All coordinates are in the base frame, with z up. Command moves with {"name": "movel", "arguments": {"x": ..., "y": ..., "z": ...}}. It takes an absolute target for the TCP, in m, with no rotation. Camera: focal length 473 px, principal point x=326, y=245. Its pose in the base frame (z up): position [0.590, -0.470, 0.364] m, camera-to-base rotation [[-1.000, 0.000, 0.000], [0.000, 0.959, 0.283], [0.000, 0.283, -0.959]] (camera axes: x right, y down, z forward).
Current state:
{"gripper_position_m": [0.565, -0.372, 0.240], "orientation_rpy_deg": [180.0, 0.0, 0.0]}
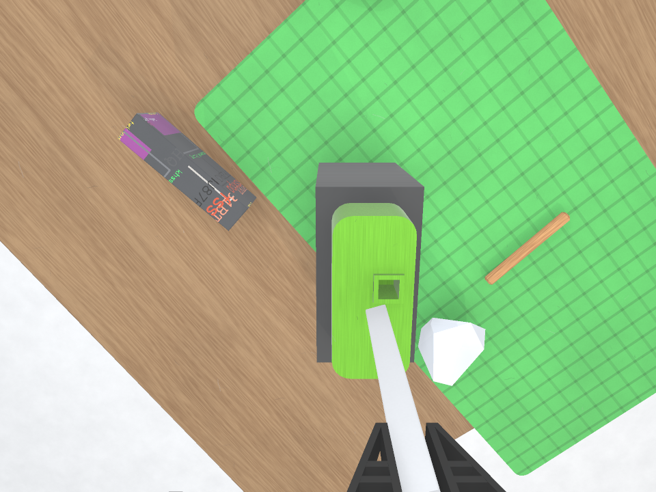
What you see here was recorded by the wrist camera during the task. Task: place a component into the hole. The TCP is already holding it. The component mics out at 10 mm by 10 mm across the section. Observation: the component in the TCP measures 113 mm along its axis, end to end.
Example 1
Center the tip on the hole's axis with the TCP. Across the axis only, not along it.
{"name": "movel", "arguments": {"x": 0.559, "y": -0.382, "z": 0.240}}

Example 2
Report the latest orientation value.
[180.0, 0.0, 0.0]
